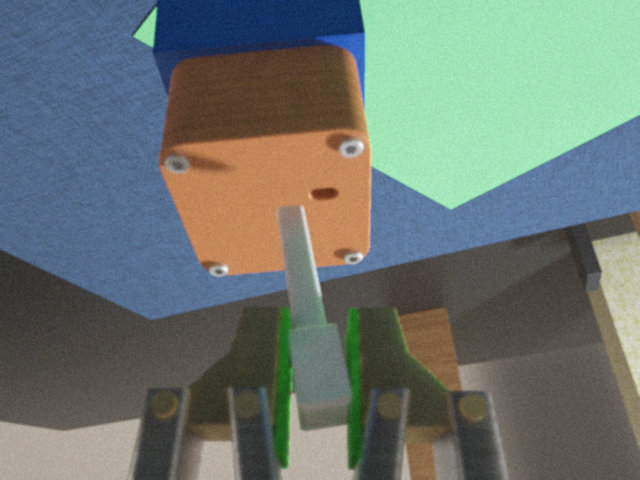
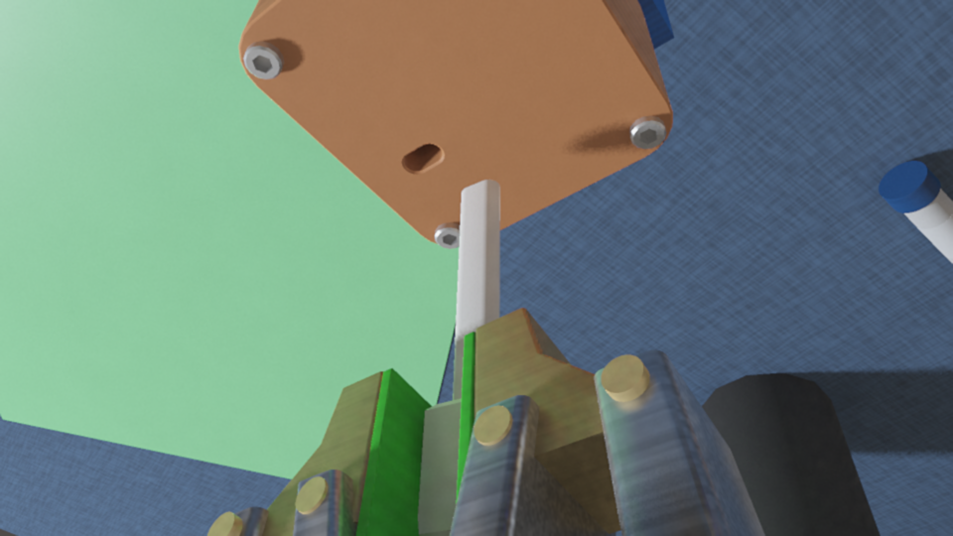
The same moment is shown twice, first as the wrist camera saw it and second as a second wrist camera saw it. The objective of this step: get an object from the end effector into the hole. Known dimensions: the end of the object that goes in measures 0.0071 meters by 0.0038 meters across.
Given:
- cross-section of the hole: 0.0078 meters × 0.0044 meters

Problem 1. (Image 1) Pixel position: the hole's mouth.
(323, 194)

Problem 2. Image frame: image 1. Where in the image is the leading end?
(289, 209)

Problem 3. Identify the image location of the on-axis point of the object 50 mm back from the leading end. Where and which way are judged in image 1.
(319, 379)

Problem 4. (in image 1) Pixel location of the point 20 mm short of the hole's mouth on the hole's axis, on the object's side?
(329, 252)

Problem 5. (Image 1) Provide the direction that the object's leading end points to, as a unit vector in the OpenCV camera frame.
[-0.16, -0.71, 0.69]

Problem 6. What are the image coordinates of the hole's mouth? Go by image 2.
(422, 159)

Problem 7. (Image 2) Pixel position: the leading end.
(480, 188)

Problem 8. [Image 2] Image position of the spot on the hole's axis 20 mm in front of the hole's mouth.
(413, 235)

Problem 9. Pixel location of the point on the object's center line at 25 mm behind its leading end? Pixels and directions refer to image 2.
(477, 314)

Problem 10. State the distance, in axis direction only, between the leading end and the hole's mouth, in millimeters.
9.1 mm

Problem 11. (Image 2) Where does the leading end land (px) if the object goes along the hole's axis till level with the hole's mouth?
(481, 155)

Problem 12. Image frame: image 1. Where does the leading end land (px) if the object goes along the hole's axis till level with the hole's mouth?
(288, 183)

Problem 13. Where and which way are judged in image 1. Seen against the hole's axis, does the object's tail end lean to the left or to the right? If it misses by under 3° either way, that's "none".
right

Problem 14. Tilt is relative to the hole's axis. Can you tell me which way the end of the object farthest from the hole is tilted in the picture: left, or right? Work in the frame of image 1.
Right

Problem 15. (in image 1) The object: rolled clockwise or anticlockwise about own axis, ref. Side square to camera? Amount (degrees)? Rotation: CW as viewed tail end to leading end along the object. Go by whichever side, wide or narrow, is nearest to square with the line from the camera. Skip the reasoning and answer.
clockwise, 4°

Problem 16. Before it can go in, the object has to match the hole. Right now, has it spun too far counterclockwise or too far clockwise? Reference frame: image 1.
clockwise

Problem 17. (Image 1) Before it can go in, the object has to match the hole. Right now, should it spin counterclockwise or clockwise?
counterclockwise

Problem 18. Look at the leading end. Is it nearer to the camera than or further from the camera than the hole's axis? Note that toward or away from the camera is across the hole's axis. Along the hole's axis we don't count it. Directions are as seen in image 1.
nearer

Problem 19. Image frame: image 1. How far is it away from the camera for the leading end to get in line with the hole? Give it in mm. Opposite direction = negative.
5.3

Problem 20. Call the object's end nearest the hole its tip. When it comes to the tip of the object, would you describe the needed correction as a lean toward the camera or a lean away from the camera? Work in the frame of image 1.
Toward
